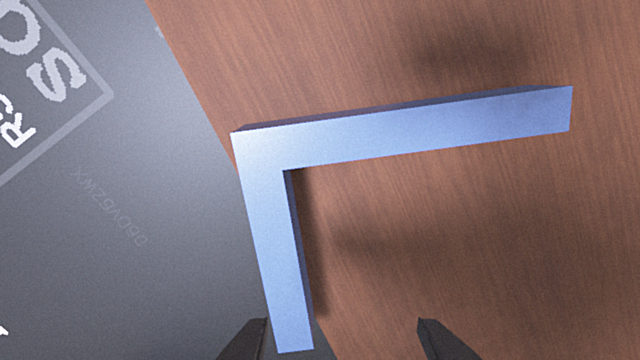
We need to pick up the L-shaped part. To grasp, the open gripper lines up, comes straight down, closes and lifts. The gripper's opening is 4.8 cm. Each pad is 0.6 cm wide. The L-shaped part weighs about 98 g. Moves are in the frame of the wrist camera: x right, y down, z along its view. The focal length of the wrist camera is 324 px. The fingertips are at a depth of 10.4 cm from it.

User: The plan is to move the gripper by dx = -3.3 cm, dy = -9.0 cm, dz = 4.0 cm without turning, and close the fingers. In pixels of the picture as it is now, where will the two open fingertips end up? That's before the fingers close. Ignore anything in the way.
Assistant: (207, 80) and (315, 82)

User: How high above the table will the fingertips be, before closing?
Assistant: 0.4 cm

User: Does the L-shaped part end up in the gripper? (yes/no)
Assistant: no

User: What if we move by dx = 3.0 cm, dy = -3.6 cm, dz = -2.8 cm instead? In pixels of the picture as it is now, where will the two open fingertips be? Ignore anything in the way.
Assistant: (376, 223) and (578, 225)

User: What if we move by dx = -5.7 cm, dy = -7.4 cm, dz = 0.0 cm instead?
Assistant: (89, 91) and (239, 94)

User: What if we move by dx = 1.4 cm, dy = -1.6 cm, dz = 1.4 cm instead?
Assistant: (311, 263) and (442, 264)

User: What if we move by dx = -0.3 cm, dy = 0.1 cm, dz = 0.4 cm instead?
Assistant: (260, 323) and (404, 324)

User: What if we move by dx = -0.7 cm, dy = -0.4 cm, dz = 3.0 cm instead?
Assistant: (263, 281) and (379, 281)
